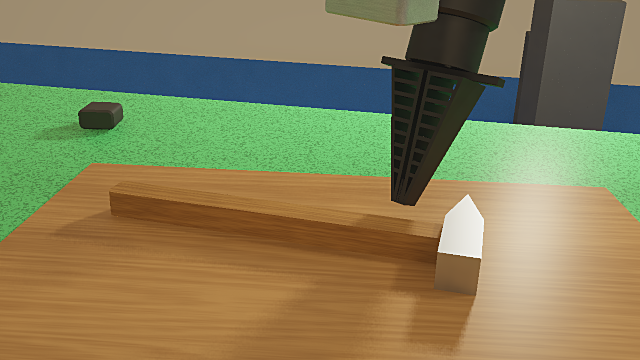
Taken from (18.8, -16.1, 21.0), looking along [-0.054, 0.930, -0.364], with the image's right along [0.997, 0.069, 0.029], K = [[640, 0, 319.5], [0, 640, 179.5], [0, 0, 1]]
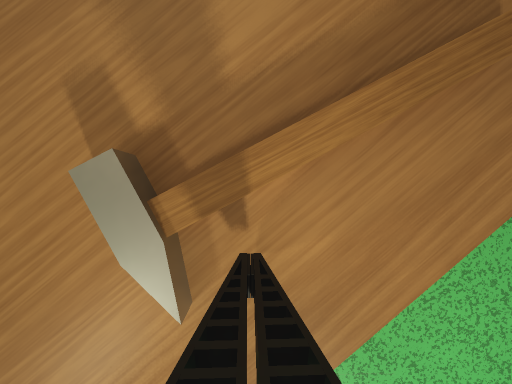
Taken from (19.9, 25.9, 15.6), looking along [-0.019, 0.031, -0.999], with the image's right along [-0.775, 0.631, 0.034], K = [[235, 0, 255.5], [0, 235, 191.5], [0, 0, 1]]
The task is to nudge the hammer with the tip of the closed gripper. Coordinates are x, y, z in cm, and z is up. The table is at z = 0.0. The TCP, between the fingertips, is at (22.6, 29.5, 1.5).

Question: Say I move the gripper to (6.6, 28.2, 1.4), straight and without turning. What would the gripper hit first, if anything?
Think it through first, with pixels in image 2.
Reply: Path of the gripper's tip: (250, 264) to (437, 82)
Height above the table: 1.5 cm to 1.4 cm
After 10.4 cm, a finger hits the hammer at (365, 131).
Answer: The hammer

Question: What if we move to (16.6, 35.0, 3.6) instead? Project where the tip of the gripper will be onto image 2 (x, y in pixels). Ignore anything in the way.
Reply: (403, 283)

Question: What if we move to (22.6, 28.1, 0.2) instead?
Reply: (236, 240)

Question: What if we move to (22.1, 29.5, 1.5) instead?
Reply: (256, 258)

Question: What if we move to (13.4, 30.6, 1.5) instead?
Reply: (377, 181)

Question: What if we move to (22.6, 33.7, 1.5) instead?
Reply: (293, 316)
